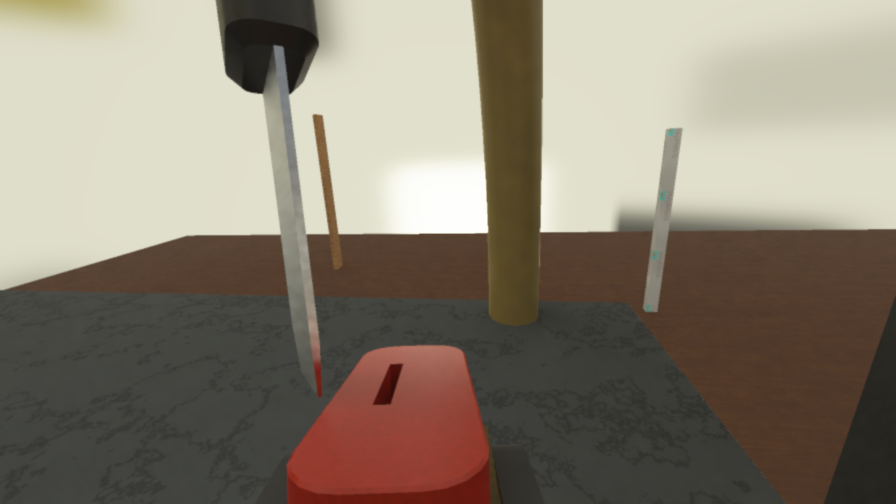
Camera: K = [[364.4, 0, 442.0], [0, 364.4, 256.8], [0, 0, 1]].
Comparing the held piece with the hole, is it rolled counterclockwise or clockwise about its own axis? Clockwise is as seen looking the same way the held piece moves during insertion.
Counterclockwise
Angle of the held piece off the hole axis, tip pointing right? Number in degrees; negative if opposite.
+5
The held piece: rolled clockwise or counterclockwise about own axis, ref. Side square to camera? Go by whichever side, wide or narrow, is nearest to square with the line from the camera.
Counterclockwise
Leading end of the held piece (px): (310, 382)
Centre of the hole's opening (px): (390, 381)
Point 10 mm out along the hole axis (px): (388, 317)
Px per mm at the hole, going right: 6.5
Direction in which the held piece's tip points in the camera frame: [0.10, 0.99, 0.06]
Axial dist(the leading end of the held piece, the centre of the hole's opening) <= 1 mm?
Yes
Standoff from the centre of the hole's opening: 0.2 mm
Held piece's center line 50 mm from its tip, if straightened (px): (299, 59)
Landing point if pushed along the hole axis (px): (310, 383)
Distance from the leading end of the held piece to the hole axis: 12.4 mm
